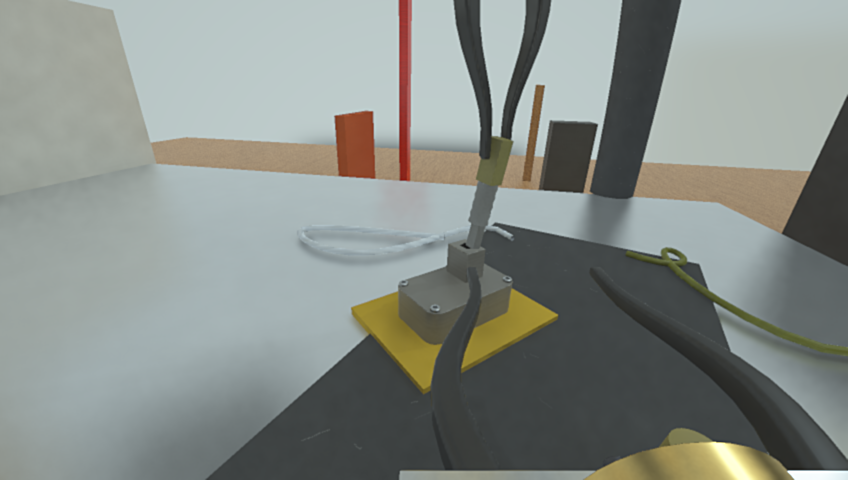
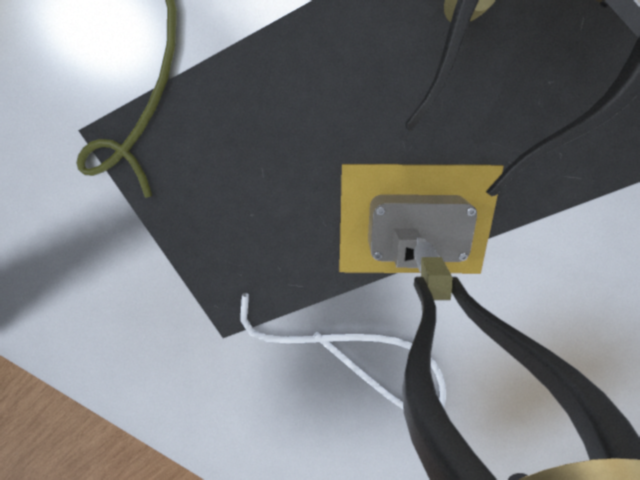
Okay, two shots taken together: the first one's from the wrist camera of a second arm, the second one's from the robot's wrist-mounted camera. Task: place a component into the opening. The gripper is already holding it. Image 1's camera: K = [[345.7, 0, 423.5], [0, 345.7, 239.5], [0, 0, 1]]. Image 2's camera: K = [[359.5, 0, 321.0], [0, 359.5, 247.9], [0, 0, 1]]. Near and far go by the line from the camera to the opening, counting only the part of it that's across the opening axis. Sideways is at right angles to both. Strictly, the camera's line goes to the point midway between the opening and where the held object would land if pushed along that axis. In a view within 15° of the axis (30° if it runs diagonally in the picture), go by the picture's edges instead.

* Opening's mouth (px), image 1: (466, 246)
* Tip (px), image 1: (471, 246)
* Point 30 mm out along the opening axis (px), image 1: (469, 207)
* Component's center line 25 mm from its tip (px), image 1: (480, 213)
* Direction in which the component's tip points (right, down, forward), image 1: [-0.17, 0.89, 0.42]
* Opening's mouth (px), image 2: (409, 254)
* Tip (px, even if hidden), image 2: (420, 243)
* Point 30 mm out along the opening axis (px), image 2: (419, 274)
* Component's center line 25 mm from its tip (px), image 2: (425, 255)
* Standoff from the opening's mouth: 5 mm
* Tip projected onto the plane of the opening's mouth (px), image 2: (419, 240)
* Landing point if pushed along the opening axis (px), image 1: (471, 253)
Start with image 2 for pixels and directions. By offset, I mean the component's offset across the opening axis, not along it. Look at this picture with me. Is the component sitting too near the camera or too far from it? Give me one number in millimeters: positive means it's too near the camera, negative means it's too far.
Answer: +7 mm
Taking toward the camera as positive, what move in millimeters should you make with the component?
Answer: -7 mm
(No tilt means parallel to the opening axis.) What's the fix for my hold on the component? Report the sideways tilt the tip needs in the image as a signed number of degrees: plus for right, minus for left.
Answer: -2°
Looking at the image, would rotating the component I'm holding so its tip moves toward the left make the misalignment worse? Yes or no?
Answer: No
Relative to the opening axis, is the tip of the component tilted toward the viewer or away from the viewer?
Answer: Away
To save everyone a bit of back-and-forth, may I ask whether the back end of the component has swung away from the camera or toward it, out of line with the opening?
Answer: Toward
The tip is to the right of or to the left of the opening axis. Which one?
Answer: Right
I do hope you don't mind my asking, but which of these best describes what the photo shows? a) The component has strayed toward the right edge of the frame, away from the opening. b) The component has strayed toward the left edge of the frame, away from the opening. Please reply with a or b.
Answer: a
